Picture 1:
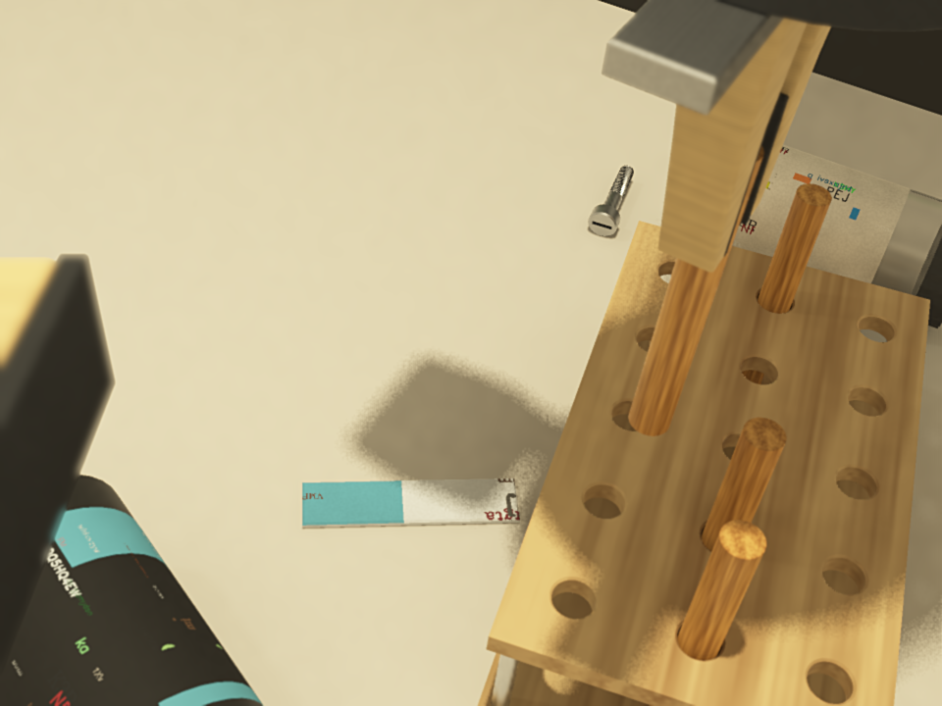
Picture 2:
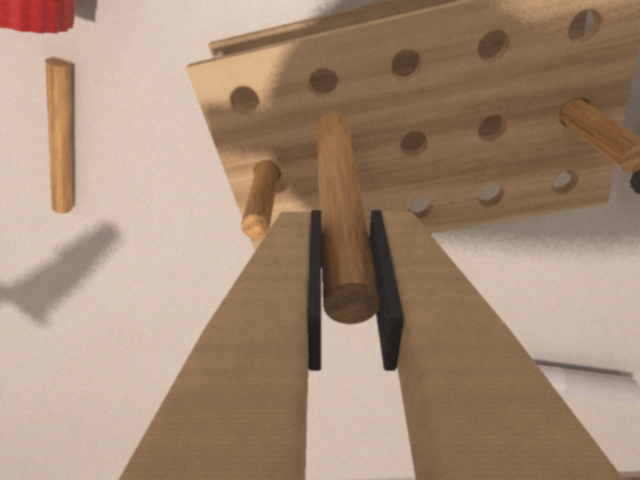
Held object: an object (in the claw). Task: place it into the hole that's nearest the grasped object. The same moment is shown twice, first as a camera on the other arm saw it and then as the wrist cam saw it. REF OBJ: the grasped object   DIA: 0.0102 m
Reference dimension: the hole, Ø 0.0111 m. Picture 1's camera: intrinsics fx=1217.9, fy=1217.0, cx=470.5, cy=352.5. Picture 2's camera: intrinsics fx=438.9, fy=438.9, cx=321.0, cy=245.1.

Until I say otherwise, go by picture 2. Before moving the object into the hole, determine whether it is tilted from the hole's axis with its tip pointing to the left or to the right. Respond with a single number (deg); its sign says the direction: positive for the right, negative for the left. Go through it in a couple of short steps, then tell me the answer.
Tip at [332, 127]
50 mm back along its center line: [341, 208]
If it were straight, that would be at [336, 205]
The difference has a component of 4.3 px to the right
At about 4.23 px/mm, that's 4.3 / 4.23 = 1.0 mm
Its back end leans asin(1.0 / 50) = 1° that way, so its tip points to the left
So: -1
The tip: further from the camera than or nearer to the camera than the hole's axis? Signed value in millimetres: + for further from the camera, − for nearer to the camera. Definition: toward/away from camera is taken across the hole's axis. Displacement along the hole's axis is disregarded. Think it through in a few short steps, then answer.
Picture 2: tip at [332, 127], hole at [323, 83]
Picture 1: tip at [649, 420], hole at [604, 500]
Let g be the gap along the axis, d the offset away from picture 2's camera, and s the offset to the right in picture 2
s ≈ 2.5 mm
In picture 2 it looks 13.6 mm out along the axis: 0.27 g + 0.96 d - 0.02 s = 13.6
In picture 1 it looks 21.8 mm out along the axis: 0.61 g - 0.15 d + 0.77 s = 21.8
Solving: g = 33.7 mm, d = 4.7 mm
So: 4.7
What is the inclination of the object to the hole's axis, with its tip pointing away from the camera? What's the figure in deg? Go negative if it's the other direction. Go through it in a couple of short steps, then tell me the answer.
If it were straight, the object would be seen about 21° from end-on
It's seen about 22° from end-on
Its back end leans 22 - 21 = 1° further from the camera, so its tip points nearer to the camera
So: -1
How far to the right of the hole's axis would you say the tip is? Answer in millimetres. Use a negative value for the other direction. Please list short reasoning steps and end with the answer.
Tip at [332, 127], hole at [323, 83]
Gap along the axis ≈ 33.5 mm
Pushed straight in, it lands at [330, 96]
Its miss has a component of 6.4 px to the right
Scale that way ≈ 2.58 px/mm
Offset = 6.4 / 2.58 = 2.5 mm
So: 2.5
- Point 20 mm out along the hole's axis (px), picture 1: [617, 453]
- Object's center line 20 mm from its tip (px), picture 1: [667, 364]
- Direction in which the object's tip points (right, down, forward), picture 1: [-0.11, 0.69, 0.72]
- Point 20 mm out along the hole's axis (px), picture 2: [324, 100]
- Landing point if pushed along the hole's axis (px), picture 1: [625, 501]
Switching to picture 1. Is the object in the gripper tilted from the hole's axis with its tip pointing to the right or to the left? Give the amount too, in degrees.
1 degree left
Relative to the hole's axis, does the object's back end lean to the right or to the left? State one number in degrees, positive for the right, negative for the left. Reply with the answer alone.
1
